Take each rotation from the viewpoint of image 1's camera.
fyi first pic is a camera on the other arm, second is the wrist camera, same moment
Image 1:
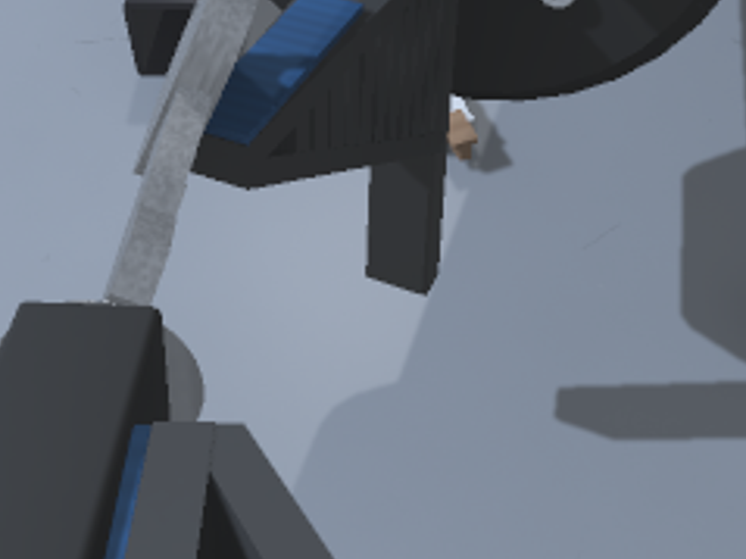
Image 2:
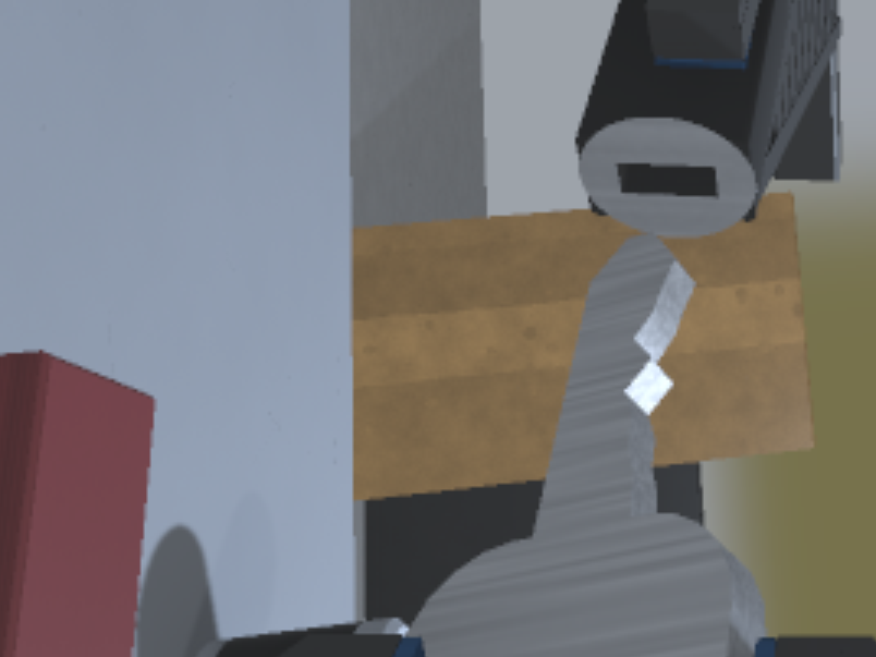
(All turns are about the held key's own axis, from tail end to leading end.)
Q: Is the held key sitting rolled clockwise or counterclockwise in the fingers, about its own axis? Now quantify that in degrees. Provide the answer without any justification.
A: Clockwise, 22 degrees
